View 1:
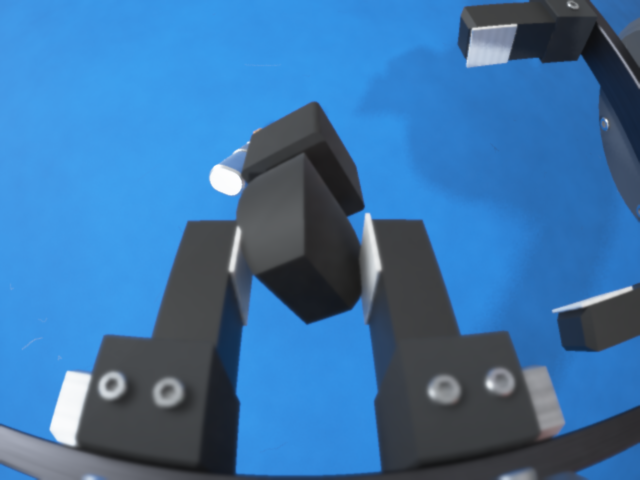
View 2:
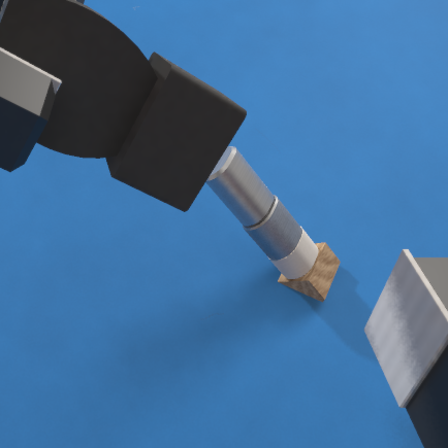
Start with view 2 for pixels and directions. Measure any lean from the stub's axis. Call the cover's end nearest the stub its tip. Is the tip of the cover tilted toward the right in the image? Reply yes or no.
yes

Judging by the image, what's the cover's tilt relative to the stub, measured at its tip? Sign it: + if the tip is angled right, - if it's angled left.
19°

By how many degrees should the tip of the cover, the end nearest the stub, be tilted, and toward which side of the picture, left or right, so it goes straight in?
19° to the left

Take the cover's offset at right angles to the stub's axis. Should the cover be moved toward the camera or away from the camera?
away from the camera

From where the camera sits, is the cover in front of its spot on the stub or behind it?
in front

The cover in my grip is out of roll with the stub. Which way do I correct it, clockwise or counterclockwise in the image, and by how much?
Counterclockwise, by 41°.

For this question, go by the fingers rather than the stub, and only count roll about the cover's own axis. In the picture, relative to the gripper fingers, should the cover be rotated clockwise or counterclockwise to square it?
It should be rotated clockwise.

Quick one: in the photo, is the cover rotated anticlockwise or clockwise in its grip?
It's rotated anticlockwise in its grip.

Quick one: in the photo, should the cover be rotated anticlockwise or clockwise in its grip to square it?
It should be rotated clockwise in its grip.

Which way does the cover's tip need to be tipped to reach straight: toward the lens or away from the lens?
Toward the lens, by 2°.

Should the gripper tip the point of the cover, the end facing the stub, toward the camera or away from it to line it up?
Toward the camera
